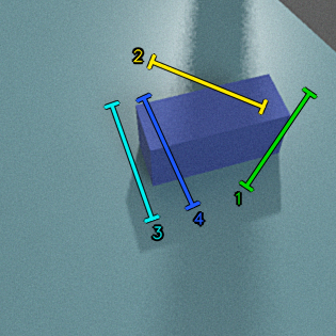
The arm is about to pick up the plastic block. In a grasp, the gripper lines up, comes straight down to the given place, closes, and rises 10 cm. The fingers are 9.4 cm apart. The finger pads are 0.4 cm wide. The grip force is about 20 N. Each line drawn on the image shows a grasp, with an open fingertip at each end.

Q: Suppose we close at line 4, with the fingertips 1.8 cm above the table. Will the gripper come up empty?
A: No
